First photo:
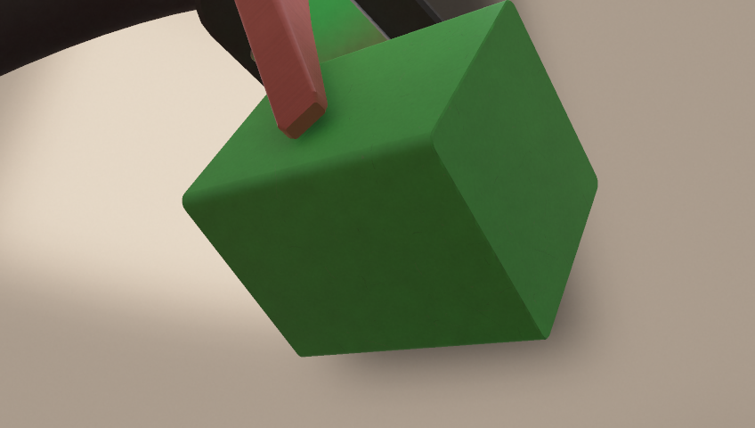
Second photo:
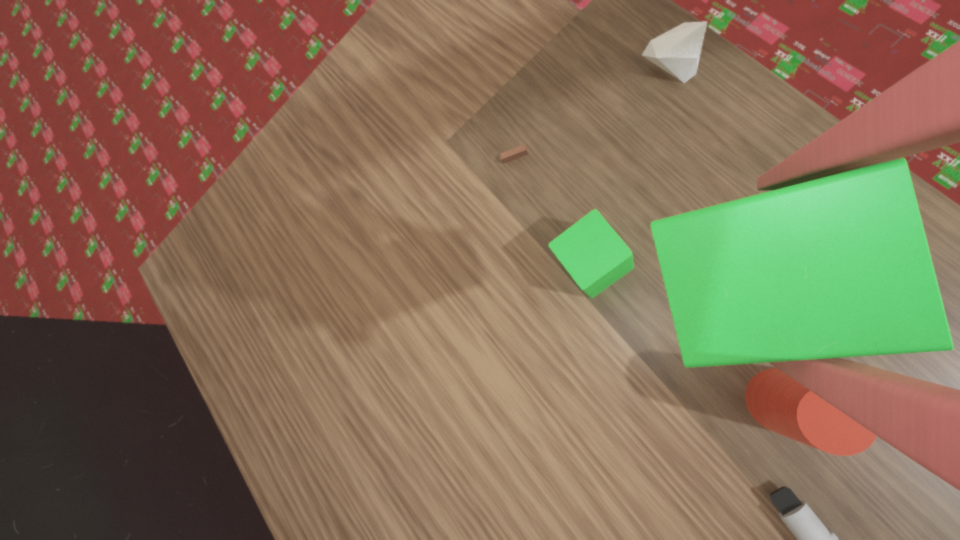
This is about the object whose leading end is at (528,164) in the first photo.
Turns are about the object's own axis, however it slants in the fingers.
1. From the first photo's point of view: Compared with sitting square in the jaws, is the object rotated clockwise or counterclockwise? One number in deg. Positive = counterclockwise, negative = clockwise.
-6
